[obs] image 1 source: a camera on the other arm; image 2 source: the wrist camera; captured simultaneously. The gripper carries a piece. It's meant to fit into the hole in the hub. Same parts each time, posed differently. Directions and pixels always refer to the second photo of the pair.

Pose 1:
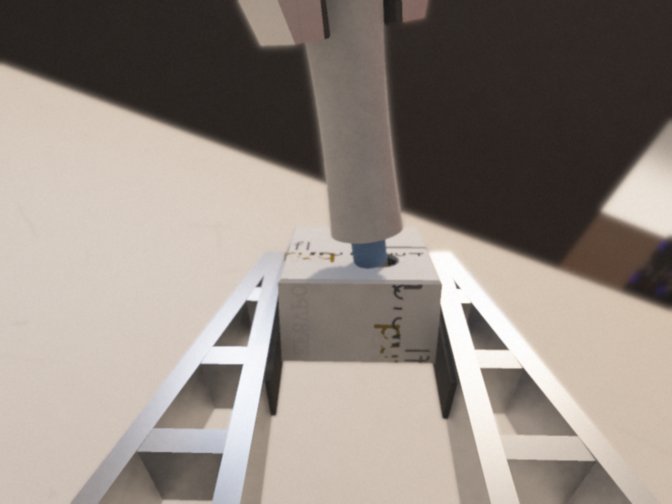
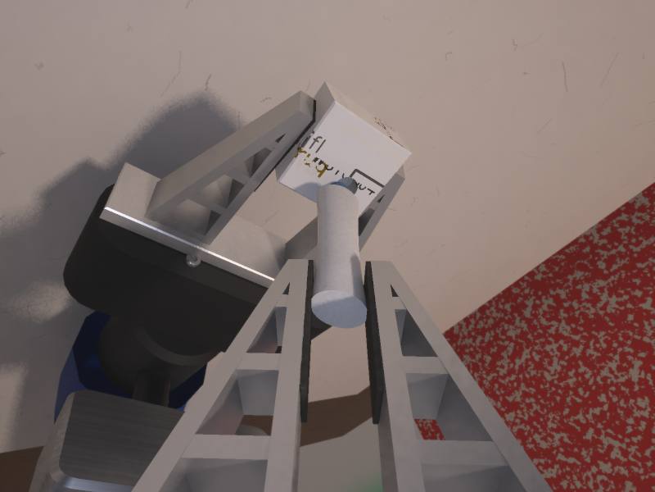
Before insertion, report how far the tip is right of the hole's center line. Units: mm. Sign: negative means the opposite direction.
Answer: -2
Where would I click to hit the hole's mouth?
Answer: [345, 187]
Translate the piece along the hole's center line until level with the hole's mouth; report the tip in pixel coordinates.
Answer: [337, 189]
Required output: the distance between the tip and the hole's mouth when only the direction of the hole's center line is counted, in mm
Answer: 1 mm

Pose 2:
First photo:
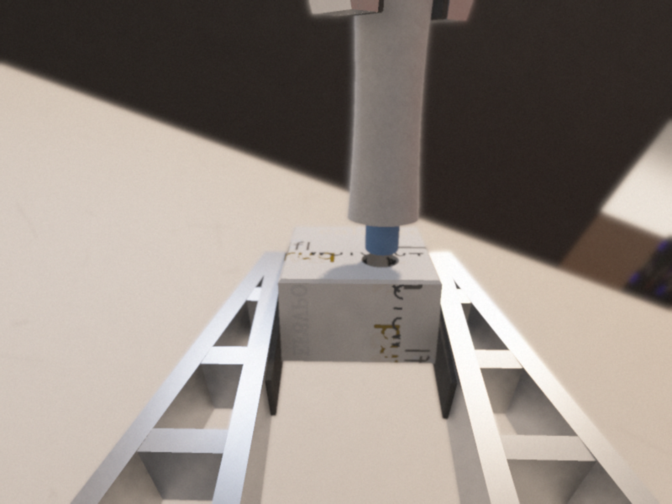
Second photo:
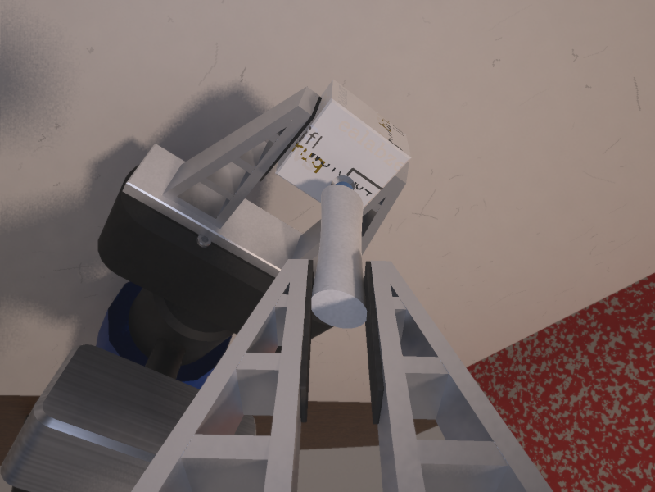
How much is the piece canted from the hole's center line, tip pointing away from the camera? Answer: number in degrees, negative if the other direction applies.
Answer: -0.2
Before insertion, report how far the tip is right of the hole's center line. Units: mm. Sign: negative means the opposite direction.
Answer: 0
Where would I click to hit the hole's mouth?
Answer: [342, 186]
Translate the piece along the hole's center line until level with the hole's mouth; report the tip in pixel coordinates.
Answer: [342, 186]
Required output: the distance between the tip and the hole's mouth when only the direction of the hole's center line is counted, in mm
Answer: 2 mm

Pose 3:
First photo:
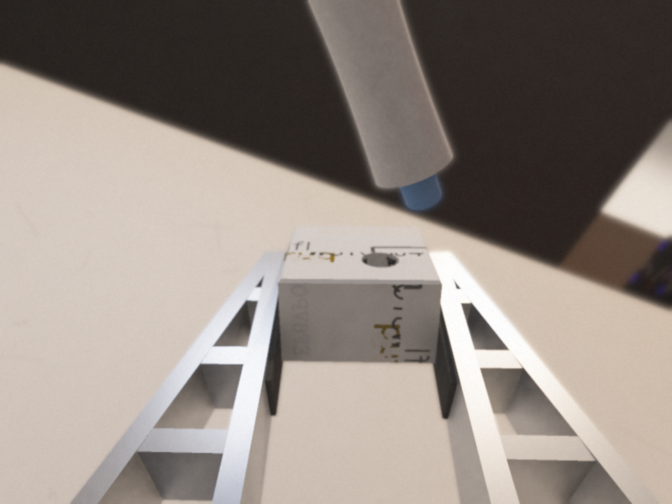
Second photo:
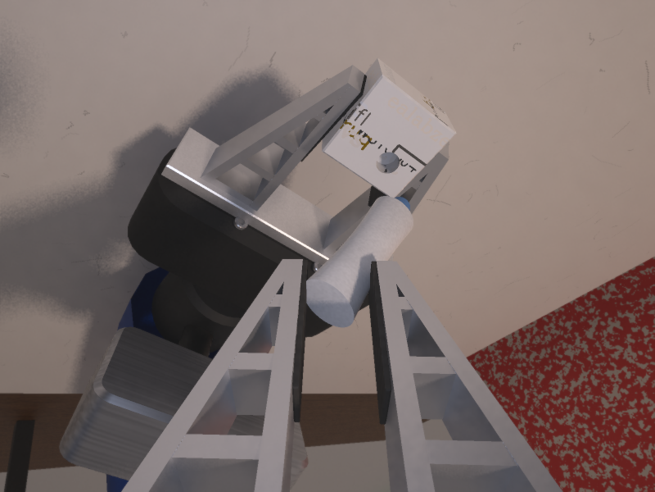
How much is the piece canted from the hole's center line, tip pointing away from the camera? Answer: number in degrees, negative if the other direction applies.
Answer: 11.7
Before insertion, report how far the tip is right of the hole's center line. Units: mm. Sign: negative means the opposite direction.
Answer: 1
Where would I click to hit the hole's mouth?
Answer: [387, 162]
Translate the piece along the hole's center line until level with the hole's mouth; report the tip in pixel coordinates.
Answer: [395, 184]
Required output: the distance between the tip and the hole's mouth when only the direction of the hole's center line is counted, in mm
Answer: 12 mm
